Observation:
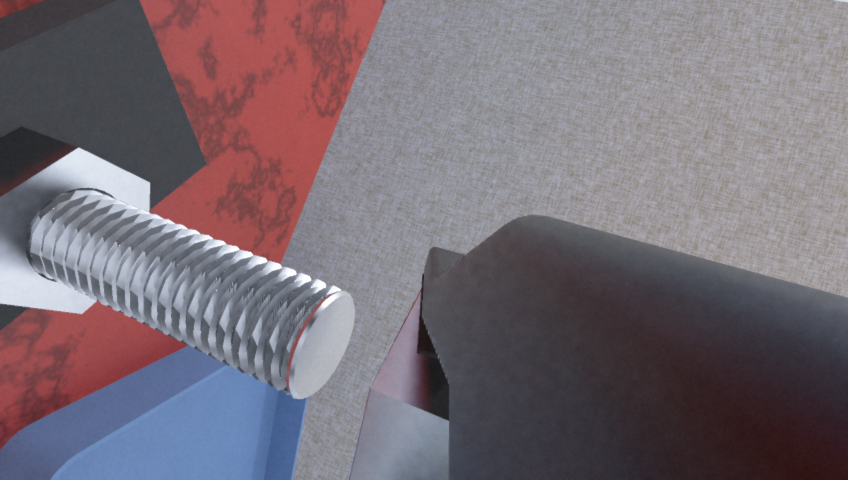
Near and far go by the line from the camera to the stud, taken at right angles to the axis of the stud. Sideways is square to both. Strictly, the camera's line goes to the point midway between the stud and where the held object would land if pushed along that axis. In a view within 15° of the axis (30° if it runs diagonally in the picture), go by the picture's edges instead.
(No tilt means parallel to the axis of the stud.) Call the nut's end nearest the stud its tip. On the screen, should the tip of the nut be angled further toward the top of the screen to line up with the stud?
Yes
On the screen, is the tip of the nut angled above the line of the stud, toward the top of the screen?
No
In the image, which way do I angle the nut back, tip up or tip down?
Tip up
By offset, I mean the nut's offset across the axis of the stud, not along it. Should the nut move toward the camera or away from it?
toward
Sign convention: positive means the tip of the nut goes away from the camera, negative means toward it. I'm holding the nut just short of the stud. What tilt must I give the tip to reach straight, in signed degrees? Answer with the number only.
3
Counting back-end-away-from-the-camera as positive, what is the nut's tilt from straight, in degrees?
3 degrees
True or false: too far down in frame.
True
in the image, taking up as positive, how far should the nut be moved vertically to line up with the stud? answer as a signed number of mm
+1 mm
